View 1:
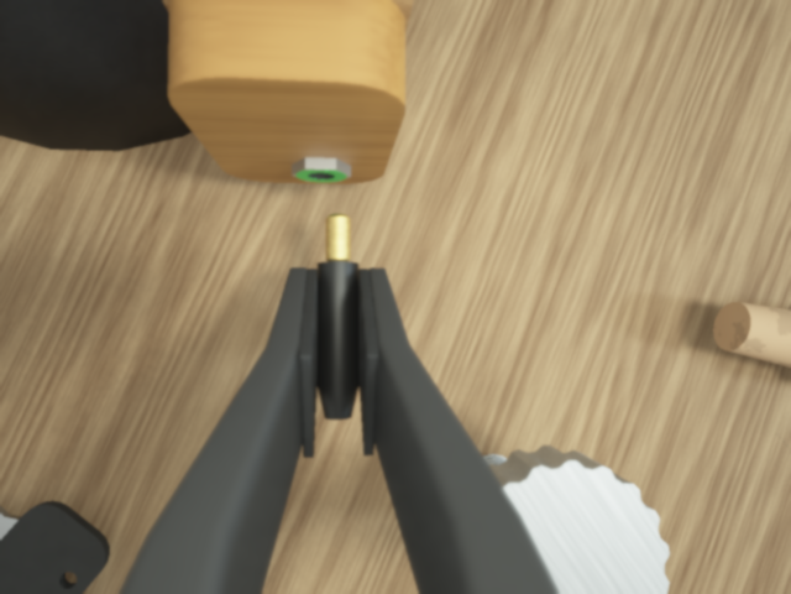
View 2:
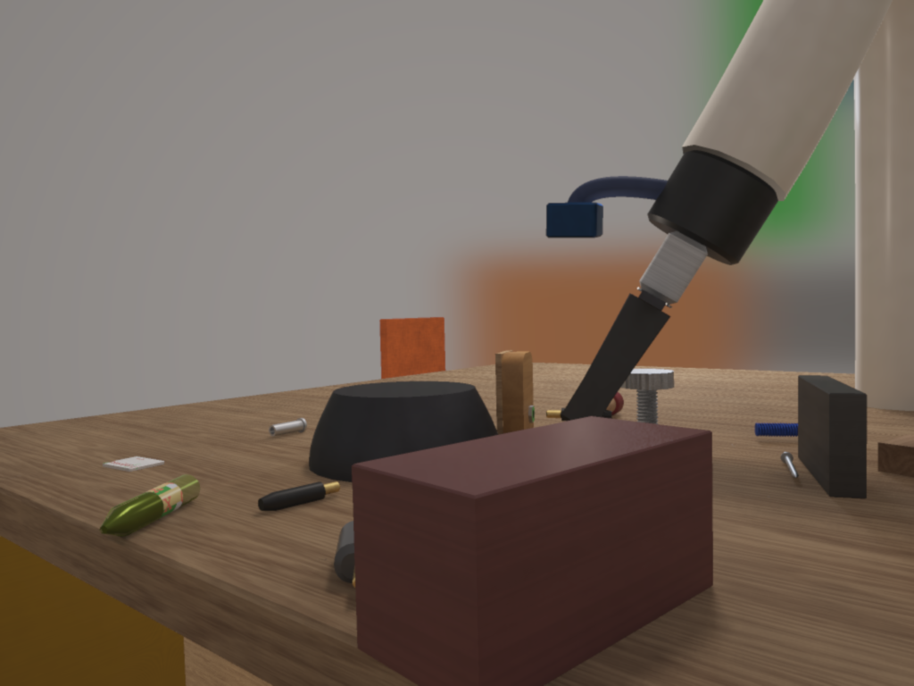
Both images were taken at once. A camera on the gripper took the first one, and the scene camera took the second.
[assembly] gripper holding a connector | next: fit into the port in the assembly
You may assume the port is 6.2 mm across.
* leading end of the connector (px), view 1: [338, 215]
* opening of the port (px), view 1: [321, 176]
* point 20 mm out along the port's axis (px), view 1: [321, 264]
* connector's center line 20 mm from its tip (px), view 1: [338, 303]
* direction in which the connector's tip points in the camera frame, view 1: [-0.01, -1.00, 0.05]
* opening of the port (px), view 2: [533, 414]
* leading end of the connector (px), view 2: [546, 414]
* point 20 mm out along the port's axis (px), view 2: [561, 414]
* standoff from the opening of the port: 8.8 mm
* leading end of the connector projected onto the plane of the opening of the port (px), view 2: [534, 413]
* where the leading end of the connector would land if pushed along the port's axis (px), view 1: [338, 176]
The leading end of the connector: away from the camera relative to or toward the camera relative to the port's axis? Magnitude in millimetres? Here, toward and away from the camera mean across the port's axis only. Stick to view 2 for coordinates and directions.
3.8 mm away
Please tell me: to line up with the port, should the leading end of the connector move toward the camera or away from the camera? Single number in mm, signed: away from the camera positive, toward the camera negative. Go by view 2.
-3.8
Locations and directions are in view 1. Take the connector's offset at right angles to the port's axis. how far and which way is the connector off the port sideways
3.7 mm right
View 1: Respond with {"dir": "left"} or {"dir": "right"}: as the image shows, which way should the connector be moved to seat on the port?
{"dir": "left"}
